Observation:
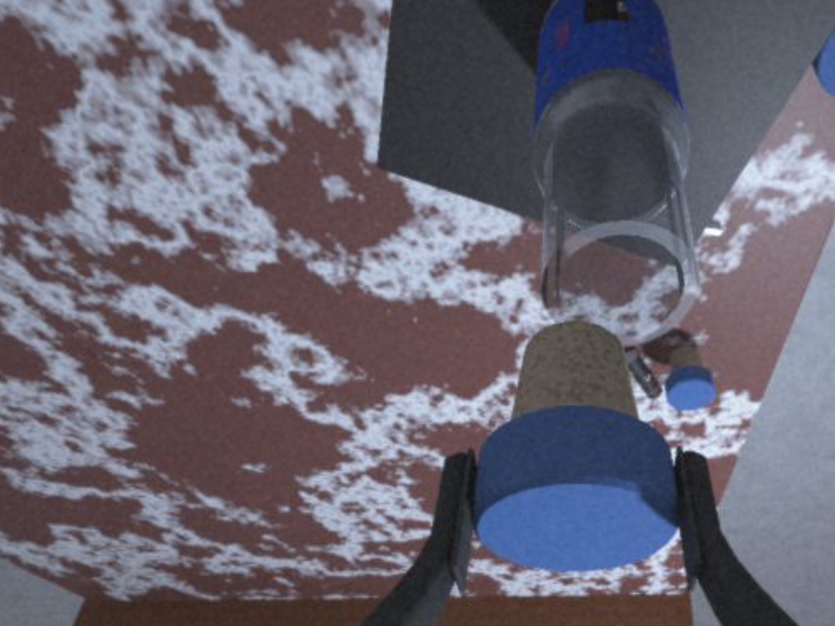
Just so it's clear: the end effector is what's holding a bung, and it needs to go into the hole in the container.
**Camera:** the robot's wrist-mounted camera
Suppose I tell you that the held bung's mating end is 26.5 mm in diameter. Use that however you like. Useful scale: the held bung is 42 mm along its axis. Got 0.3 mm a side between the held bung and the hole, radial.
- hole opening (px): (619, 290)
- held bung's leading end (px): (574, 358)
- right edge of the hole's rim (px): (684, 287)
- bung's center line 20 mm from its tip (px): (575, 433)
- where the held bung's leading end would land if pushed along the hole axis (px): (574, 327)
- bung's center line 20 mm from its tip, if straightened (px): (575, 433)
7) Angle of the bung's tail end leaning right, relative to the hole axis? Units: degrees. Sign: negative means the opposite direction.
0
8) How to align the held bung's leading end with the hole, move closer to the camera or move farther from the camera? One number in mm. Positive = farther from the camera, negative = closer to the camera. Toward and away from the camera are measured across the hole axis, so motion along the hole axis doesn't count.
-9.8
